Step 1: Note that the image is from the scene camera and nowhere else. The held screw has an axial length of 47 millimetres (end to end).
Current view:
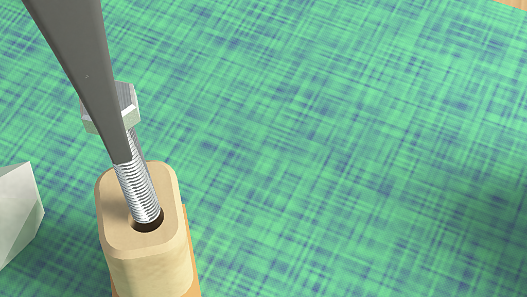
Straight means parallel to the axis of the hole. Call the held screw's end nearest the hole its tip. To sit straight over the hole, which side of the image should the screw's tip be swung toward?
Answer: Left

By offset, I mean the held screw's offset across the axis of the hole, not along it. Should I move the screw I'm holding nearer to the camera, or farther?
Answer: I should move it nearer.

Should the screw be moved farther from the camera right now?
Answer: No

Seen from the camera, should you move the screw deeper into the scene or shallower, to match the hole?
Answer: Shallower

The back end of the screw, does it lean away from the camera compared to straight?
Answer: Yes

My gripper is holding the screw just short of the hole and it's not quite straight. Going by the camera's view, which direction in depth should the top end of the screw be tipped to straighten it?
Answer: Toward the camera
